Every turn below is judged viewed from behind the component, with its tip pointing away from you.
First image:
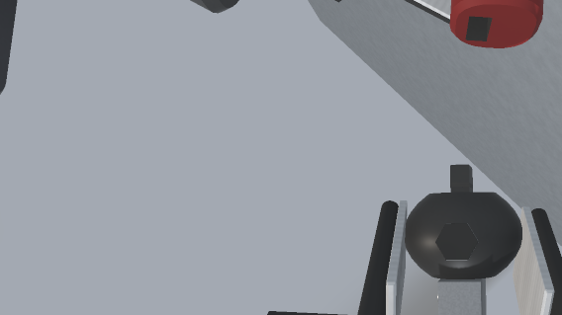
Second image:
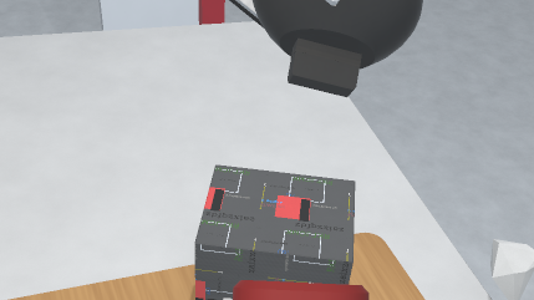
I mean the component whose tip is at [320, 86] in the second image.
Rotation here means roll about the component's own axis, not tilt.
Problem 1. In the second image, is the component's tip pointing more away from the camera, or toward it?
Toward

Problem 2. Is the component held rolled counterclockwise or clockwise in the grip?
Counterclockwise
